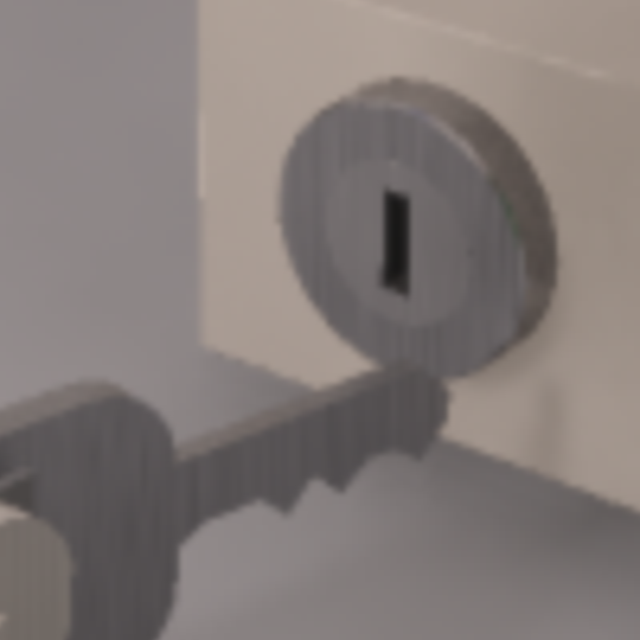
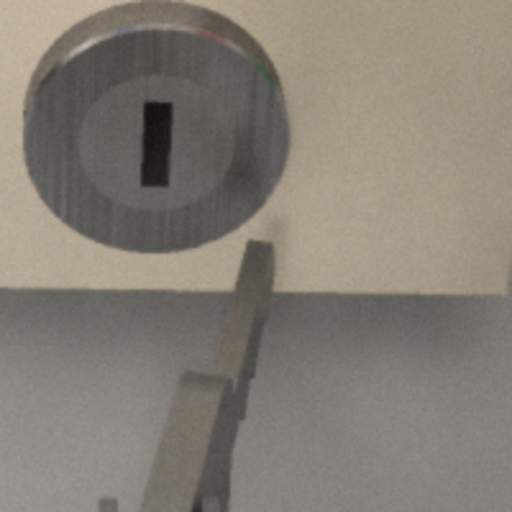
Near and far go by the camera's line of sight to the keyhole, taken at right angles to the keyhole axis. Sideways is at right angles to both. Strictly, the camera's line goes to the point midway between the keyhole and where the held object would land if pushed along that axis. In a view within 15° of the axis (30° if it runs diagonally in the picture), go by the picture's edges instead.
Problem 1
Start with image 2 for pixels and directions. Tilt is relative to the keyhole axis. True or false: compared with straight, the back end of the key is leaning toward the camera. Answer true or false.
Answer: true
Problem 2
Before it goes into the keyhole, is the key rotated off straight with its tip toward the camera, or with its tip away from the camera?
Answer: It's rotated with its tip away from the camera.
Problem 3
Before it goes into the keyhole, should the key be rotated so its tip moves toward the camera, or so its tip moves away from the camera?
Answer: It should be rotated so its tip moves toward the camera.
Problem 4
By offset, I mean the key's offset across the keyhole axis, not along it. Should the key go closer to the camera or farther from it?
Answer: Closer
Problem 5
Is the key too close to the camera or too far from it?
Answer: Too far
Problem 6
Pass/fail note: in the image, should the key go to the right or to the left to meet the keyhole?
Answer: To the left
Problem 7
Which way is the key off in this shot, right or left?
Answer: It's off to the right.
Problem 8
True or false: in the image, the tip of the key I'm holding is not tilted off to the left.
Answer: True
